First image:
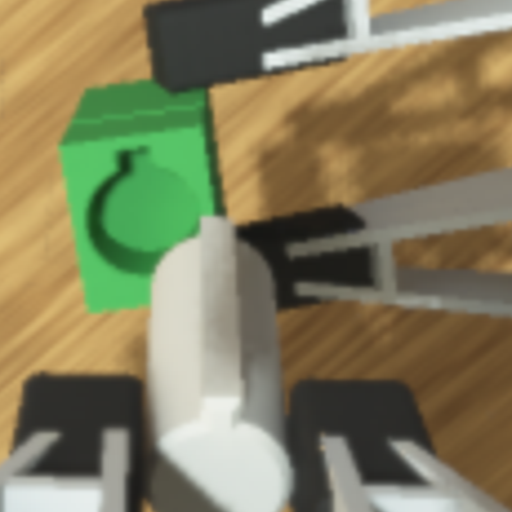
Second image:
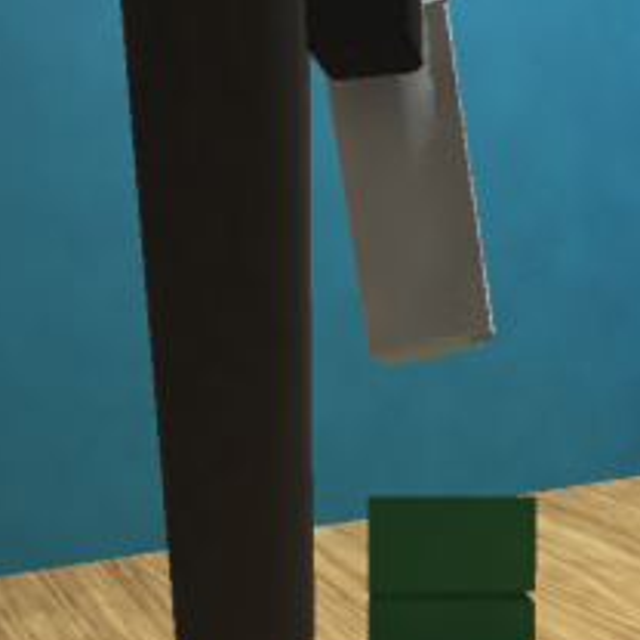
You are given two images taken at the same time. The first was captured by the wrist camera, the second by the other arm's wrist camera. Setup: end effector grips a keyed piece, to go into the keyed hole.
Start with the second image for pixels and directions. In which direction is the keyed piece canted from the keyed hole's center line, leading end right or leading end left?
Right

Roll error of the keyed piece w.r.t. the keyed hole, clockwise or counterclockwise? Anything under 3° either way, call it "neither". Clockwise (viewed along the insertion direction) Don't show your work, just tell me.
Clockwise

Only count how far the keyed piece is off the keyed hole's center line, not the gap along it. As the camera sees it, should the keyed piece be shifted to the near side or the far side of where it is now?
the far side

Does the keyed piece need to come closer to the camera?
No.

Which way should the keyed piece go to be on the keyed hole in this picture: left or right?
right

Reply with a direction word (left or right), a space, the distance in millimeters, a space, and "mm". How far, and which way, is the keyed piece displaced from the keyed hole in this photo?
left 3.0 mm

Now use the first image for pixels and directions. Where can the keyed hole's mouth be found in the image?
[143, 222]

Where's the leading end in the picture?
[212, 286]

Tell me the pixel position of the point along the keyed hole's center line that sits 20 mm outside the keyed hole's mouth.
[131, 278]

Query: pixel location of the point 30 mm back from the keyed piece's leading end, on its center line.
[216, 452]

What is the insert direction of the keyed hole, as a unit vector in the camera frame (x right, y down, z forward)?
[0.08, -0.35, 0.93]

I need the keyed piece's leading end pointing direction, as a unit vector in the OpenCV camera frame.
[0.05, -0.50, 0.87]

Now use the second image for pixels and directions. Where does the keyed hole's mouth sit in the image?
[449, 496]

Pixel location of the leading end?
[424, 354]

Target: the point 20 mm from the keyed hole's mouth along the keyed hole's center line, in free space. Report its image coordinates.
[450, 321]

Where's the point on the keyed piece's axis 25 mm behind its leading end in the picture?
[387, 114]

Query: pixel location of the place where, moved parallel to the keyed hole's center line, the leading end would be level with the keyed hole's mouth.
[423, 496]

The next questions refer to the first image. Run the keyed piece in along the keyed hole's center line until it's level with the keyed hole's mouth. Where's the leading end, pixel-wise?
[214, 242]

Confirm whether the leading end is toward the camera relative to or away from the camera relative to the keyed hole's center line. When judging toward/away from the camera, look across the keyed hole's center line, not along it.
Away

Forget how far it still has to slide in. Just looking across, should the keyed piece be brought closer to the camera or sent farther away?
closer
